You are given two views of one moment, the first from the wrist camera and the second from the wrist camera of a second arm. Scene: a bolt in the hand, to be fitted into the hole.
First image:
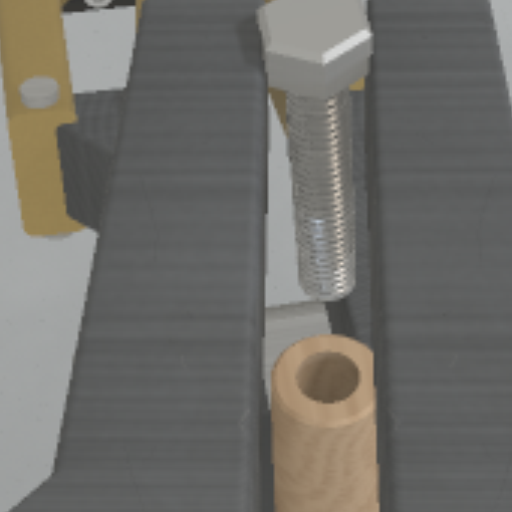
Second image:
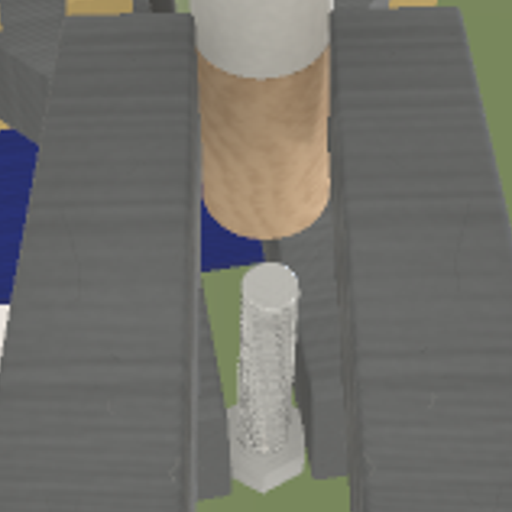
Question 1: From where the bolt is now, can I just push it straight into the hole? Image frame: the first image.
Not yet. Tilt the bolt's tail end 3° away from the camera, pivoting on its tip. Shift the bolt 1 mm toward the camera. Then push it straight in.
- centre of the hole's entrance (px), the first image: [328, 376]
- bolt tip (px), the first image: [327, 279]
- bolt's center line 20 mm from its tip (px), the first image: [318, 114]
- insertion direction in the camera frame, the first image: [0.01, 0.77, 0.64]
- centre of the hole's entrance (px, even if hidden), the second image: [266, 190]
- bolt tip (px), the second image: [270, 285]
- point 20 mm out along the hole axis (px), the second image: [269, 329]
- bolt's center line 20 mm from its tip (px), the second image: [264, 401]
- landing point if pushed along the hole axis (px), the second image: [268, 203]
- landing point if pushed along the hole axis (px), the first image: [327, 364]

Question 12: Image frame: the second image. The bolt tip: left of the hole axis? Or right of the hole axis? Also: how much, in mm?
0 mm

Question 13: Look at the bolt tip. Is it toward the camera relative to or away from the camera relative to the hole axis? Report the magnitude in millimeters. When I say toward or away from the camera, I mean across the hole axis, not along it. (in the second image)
toward, 1 mm
